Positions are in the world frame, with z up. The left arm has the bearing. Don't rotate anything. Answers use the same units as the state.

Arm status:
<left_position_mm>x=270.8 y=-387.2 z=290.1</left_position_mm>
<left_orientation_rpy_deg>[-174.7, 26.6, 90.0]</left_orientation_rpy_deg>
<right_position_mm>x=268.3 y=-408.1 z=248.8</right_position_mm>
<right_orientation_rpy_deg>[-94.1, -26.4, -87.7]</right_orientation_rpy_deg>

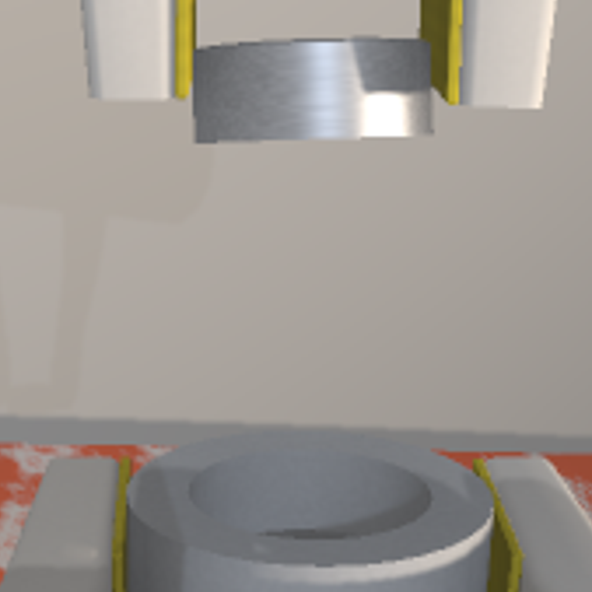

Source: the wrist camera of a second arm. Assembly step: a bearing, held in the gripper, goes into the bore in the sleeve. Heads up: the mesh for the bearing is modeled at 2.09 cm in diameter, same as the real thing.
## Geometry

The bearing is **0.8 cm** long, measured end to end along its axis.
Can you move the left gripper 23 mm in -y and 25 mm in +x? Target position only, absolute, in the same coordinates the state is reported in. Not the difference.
x=295.8 y=-410.2 z=290.1
